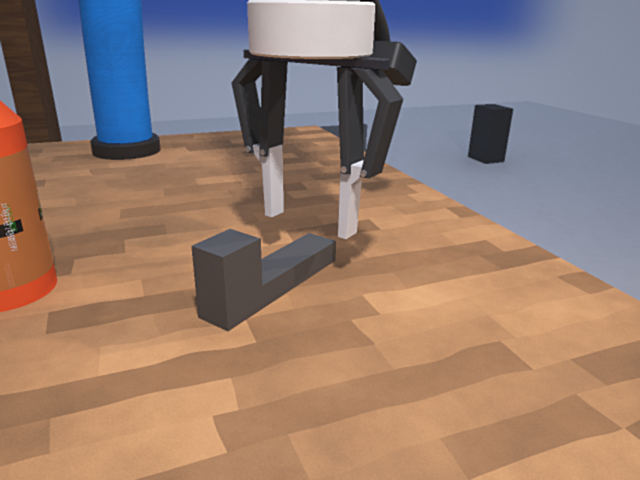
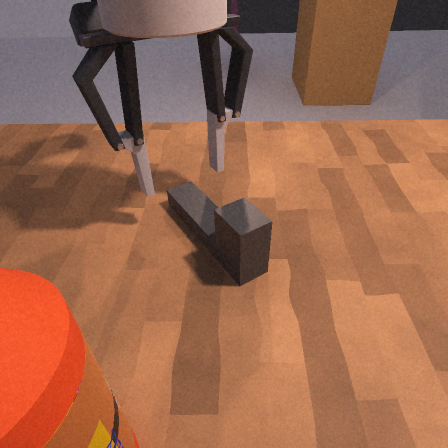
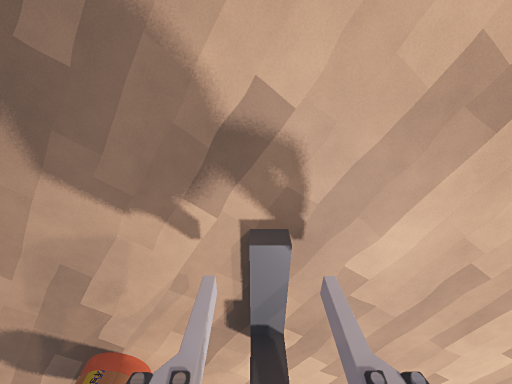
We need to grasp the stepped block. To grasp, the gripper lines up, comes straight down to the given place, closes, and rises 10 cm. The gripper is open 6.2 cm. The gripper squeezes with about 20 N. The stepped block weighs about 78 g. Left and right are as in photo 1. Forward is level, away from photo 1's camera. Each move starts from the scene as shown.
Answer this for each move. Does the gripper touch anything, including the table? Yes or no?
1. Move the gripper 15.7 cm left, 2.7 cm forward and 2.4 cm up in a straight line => No
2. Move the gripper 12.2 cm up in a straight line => No
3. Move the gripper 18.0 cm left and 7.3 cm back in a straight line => Yes
